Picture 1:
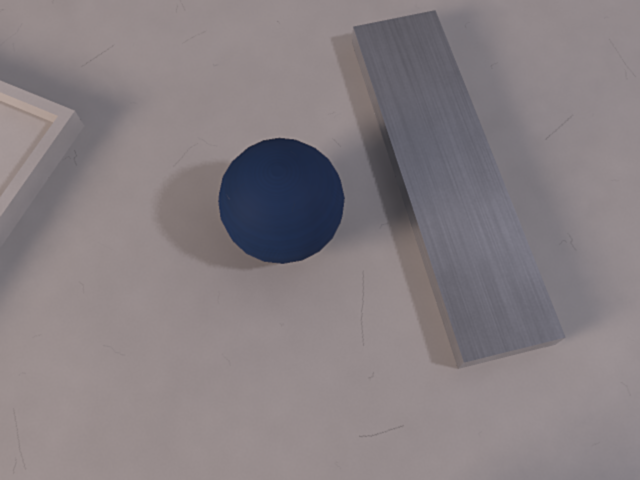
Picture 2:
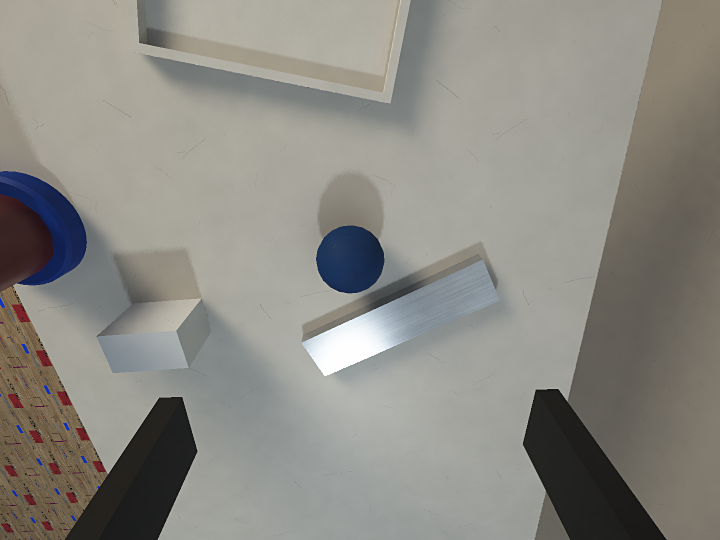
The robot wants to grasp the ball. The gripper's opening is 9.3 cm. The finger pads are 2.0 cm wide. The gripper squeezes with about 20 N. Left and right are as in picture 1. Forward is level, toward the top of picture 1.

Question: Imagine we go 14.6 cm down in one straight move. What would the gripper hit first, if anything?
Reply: Nothing
